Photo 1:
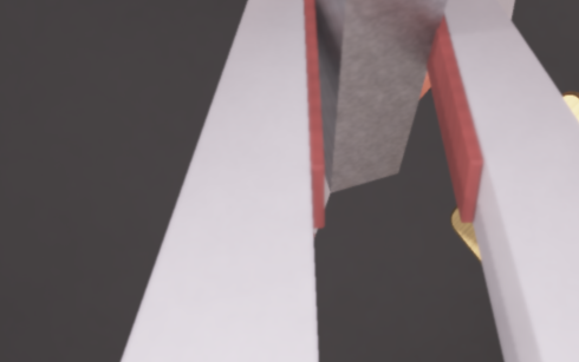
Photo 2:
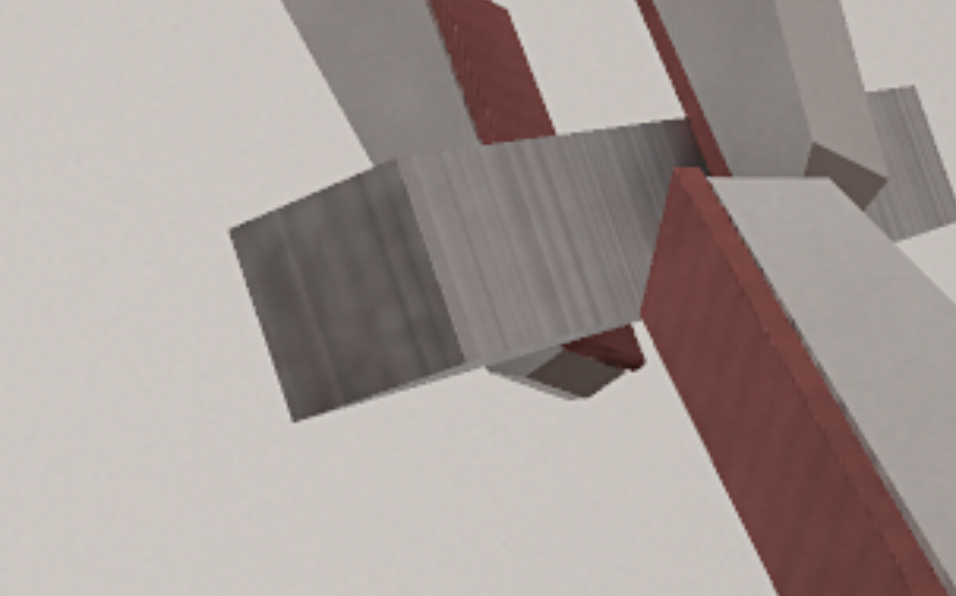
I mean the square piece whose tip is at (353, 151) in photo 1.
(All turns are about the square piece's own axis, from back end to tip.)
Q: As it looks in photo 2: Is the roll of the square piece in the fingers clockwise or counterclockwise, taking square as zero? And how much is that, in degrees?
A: 15° clockwise

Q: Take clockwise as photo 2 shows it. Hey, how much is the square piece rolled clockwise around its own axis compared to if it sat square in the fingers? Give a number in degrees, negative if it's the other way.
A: +15

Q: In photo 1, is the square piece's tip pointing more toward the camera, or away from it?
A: away
